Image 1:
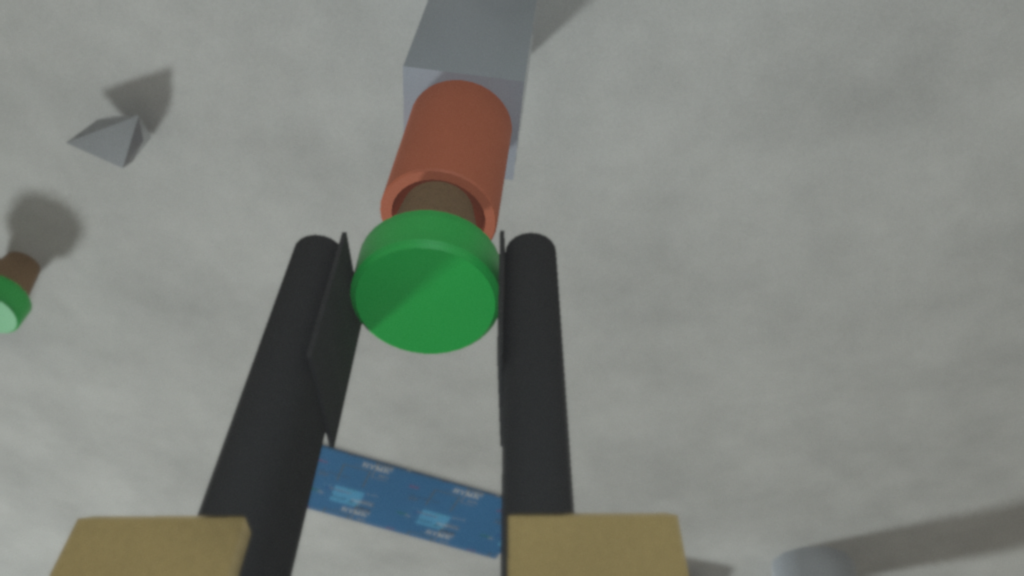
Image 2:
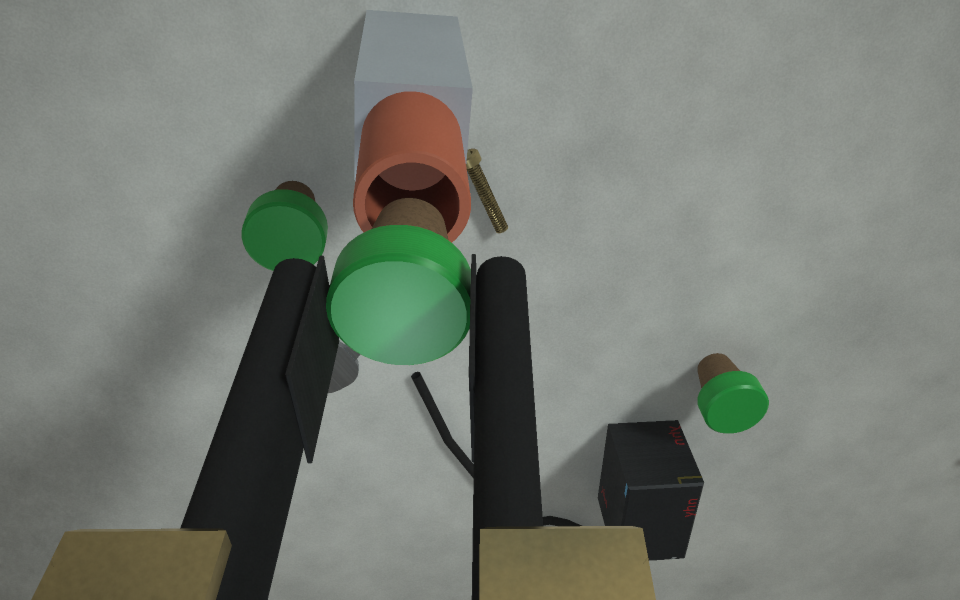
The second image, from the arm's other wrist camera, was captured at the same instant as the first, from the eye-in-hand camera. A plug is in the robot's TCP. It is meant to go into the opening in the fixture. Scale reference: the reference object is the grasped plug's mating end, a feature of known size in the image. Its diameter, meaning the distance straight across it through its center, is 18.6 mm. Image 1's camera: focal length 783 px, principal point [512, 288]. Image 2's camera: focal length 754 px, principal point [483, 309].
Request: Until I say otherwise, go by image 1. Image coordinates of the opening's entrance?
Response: [438, 218]
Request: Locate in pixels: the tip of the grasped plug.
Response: [437, 211]
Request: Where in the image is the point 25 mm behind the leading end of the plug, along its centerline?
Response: [427, 291]
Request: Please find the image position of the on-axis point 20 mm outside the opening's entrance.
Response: [422, 285]
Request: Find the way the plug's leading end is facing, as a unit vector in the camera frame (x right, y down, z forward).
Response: [0.00, -0.64, 0.77]
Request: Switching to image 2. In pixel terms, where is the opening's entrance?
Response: [412, 206]
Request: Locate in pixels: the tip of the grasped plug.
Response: [411, 227]
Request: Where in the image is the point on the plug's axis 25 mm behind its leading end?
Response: [400, 304]
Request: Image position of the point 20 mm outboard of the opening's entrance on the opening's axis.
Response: [413, 256]
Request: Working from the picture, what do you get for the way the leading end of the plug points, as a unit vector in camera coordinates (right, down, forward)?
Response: [0.00, -0.64, 0.77]
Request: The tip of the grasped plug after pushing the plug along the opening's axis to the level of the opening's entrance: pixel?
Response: [411, 222]
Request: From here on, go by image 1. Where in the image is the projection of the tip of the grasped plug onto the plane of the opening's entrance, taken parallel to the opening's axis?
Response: [439, 204]
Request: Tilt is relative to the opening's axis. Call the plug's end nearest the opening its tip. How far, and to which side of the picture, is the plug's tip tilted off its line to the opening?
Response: 3.5° to the left
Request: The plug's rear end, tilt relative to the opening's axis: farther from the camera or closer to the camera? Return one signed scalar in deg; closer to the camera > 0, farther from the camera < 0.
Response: 5.5
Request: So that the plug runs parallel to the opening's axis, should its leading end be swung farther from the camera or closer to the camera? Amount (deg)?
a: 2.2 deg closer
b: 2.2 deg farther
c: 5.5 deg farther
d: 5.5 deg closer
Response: d
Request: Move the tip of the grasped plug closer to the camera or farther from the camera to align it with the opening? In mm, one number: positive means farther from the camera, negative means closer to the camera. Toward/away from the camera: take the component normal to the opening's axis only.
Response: 3.6
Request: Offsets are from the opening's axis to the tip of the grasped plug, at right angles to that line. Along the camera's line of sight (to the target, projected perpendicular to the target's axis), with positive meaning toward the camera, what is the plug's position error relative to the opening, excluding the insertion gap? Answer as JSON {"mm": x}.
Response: {"mm": 3.6}
